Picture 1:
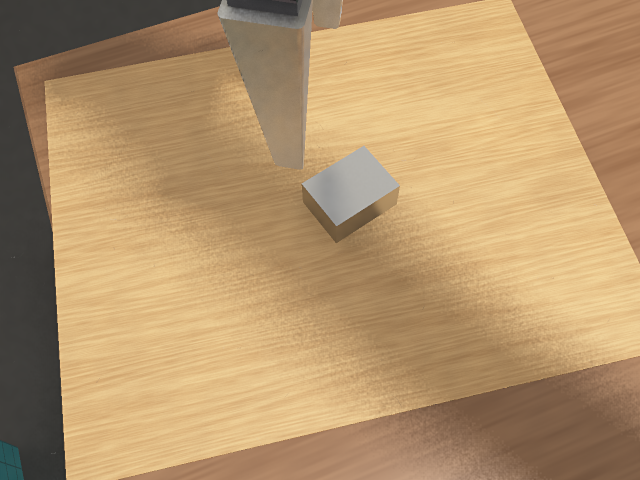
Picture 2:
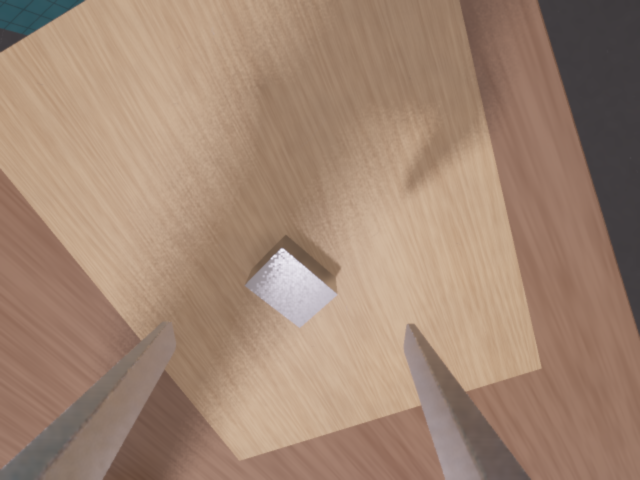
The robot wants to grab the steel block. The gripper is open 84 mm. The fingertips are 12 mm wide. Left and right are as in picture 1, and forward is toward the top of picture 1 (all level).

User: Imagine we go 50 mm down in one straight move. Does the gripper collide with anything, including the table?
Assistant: No
